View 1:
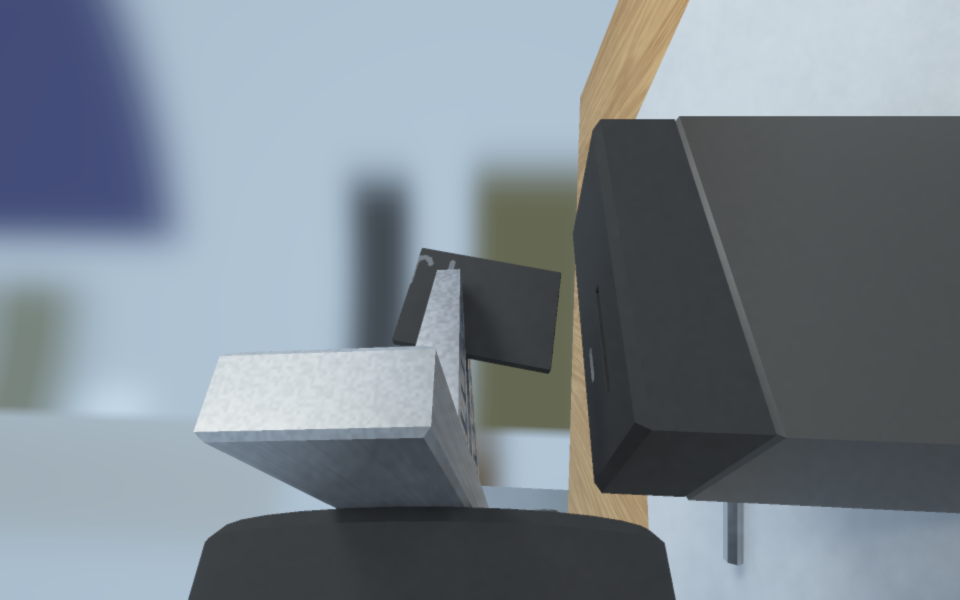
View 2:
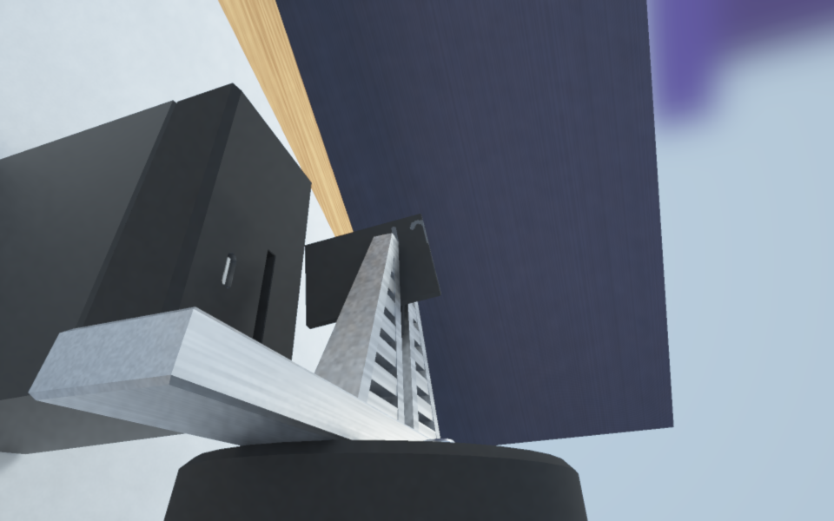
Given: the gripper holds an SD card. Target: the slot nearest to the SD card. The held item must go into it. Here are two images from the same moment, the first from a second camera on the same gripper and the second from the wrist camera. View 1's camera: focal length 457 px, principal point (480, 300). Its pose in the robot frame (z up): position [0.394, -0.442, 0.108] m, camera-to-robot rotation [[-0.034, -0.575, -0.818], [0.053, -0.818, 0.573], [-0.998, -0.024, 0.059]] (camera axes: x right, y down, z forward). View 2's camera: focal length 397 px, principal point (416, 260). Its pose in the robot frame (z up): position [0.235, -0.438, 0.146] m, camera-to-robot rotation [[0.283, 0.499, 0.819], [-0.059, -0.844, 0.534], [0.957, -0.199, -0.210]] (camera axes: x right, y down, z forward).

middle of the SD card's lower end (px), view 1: (555, 320)
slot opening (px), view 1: (601, 336)
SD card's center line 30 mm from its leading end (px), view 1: (417, 294)
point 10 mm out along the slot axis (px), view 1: (554, 335)
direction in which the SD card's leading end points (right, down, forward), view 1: [0.98, 0.18, -0.05]
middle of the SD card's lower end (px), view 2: (306, 284)
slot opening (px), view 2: (264, 295)
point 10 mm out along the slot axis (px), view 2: (301, 287)
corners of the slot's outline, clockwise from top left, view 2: (268, 249), (275, 256), (261, 346), (252, 341)
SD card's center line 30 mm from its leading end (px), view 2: (422, 253)
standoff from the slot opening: 10 mm
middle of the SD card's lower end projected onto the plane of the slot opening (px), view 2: (271, 291)
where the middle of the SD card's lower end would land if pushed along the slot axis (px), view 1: (603, 321)
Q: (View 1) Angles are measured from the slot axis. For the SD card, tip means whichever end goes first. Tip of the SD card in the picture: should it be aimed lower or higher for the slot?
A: higher
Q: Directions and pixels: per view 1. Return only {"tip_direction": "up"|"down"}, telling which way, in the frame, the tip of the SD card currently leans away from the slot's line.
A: {"tip_direction": "down"}
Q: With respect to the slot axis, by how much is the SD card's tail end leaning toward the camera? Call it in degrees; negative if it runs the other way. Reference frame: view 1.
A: 1
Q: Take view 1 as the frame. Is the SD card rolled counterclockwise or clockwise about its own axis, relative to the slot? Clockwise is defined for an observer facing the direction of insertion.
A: clockwise
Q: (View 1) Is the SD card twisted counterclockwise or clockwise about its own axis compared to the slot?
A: clockwise
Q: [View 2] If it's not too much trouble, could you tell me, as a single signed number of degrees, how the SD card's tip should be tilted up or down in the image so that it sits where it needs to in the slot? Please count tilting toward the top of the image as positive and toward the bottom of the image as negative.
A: +3°
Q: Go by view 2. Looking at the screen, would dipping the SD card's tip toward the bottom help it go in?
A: No
